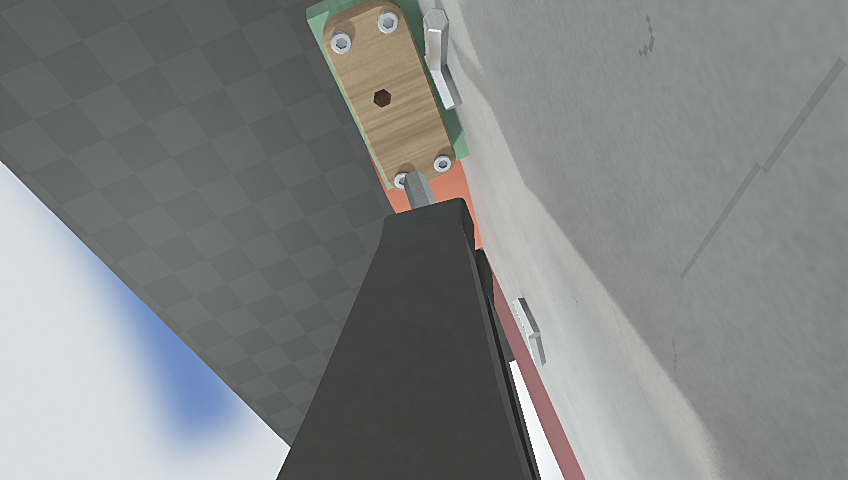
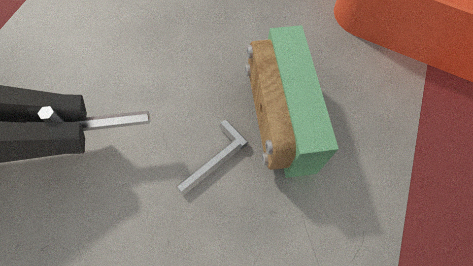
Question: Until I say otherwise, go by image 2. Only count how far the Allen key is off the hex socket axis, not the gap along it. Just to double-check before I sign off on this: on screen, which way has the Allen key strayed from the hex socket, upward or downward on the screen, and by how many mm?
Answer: Upward, 2.2 mm

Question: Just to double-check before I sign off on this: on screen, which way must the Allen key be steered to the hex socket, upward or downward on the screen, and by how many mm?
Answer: Downward, 2.2 mm

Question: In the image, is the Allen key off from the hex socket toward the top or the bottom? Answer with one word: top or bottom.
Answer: top

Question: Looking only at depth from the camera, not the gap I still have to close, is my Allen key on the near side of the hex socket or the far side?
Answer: It's on the far side.
